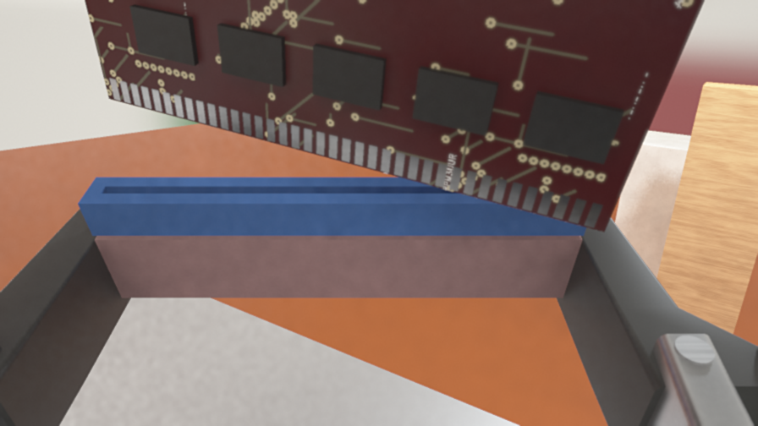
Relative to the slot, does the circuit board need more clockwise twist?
No.

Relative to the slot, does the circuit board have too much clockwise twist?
Yes.

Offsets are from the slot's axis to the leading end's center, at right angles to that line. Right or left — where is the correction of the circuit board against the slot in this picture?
Right

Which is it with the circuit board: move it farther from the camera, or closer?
Move it farther from the camera, 5.3 mm.

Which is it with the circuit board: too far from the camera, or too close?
Too close to the camera, 5.3 mm.

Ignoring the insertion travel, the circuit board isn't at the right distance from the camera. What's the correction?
Move it farther from the camera.

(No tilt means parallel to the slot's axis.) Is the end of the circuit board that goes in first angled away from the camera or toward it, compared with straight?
toward

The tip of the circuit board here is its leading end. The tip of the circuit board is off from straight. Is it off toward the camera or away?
toward

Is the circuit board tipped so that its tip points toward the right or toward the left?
Its tip points toward the left.

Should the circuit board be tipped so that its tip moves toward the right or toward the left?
Its tip should move toward the right.
